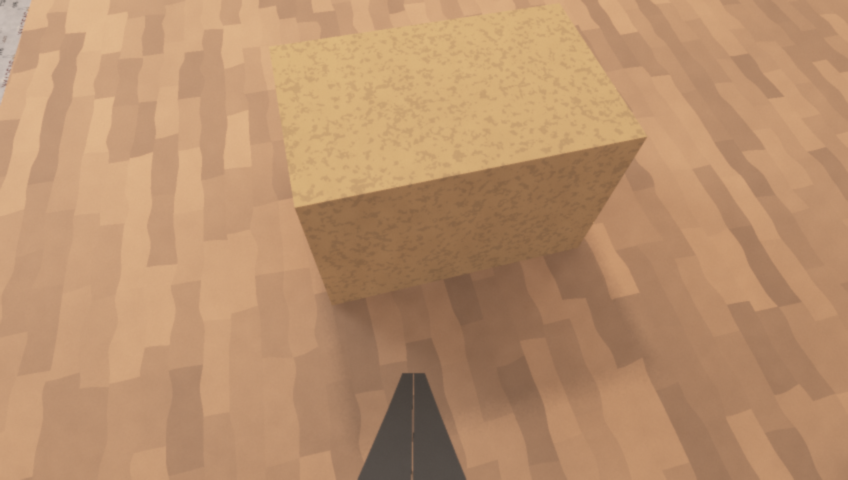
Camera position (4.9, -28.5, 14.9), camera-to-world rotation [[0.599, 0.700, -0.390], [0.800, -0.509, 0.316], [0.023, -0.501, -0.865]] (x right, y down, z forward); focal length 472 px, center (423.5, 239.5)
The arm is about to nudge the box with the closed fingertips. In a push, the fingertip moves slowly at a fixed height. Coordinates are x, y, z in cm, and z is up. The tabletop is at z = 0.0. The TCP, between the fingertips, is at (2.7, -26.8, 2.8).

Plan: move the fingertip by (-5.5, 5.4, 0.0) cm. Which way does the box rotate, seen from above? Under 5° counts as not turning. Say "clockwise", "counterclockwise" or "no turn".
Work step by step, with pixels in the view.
The push goes from (413, 386) to (446, 152).
In the view, it goes mostly up.
The center of mass is at (442, 159).
The push's line passes through the center of mass.
Pushing up, through the center of mass, slides it with almost no turn.
Answer: no turn

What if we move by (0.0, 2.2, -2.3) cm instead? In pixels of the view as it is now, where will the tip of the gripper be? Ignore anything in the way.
(470, 361)

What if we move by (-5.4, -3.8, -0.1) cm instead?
(181, 308)

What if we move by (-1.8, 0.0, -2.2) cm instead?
(378, 354)
